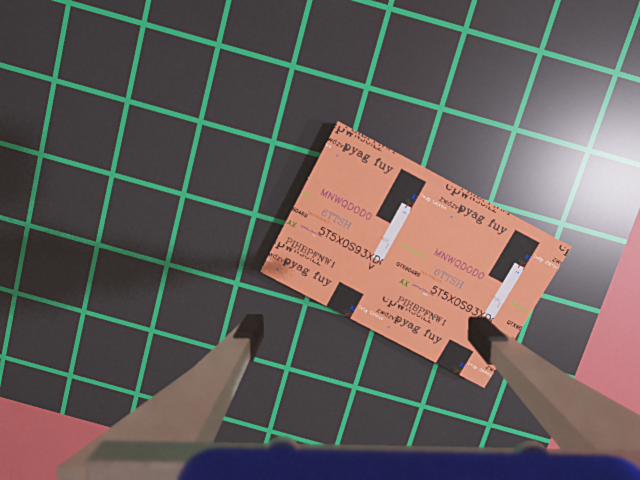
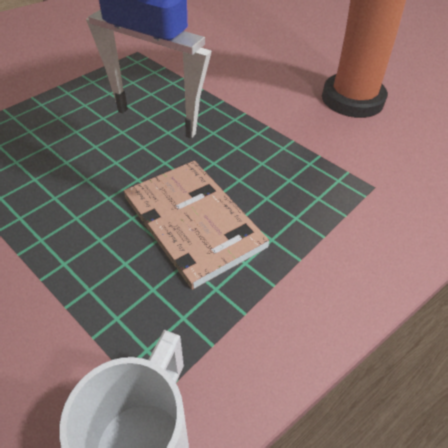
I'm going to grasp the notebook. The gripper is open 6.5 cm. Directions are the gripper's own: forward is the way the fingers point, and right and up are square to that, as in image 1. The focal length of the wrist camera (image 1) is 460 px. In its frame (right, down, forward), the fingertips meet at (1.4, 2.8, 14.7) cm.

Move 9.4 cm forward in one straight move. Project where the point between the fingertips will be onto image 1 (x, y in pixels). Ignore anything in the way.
(353, 267)

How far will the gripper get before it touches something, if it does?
All the way
